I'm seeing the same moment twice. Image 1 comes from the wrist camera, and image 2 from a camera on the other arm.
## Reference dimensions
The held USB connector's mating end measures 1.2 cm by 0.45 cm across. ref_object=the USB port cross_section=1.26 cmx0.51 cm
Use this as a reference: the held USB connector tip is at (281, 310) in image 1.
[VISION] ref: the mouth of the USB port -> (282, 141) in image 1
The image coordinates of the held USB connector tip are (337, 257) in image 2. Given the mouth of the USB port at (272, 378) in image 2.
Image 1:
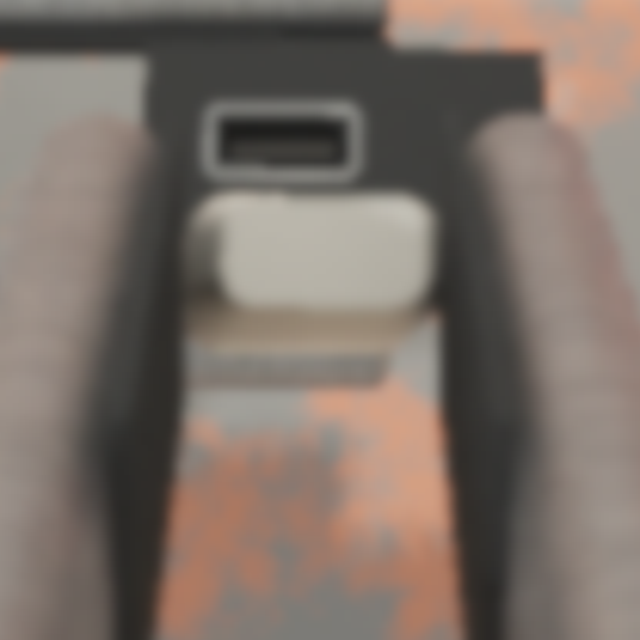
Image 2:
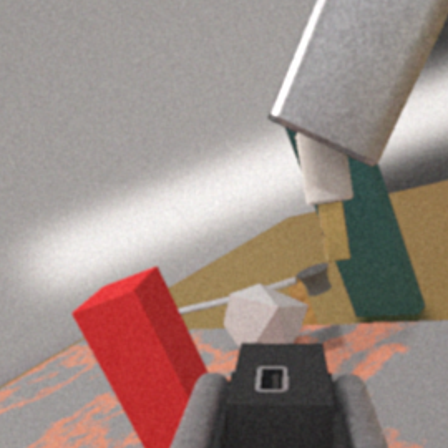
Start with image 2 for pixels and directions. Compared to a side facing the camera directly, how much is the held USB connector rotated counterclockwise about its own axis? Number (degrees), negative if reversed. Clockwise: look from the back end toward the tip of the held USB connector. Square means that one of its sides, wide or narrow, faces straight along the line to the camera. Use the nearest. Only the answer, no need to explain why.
4
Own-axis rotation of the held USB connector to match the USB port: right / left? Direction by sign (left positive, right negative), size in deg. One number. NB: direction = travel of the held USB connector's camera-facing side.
0
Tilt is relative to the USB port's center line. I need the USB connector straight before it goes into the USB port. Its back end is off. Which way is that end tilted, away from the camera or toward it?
Away from the camera.
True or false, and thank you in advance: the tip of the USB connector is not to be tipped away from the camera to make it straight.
False
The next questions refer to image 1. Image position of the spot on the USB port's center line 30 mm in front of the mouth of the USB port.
(288, 135)
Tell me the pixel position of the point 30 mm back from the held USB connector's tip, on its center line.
(322, 255)
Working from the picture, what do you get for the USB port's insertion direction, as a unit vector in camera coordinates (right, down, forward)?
[-0.06, 0.16, 0.99]
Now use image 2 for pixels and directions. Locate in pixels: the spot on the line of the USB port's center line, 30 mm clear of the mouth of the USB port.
(273, 248)
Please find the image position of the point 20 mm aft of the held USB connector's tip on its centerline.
(323, 163)
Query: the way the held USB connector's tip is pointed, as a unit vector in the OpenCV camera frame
[0.16, 0.97, 0.18]
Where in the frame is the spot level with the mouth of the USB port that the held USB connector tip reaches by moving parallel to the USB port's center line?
(332, 379)
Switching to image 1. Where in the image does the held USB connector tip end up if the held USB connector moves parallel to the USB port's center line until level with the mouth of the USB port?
(277, 291)
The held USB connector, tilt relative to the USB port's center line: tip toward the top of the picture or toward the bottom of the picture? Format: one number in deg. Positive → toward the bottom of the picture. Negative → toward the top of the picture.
10
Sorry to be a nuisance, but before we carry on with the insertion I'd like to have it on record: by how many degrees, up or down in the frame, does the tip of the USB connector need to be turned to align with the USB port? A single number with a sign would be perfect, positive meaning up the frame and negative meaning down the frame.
+10°
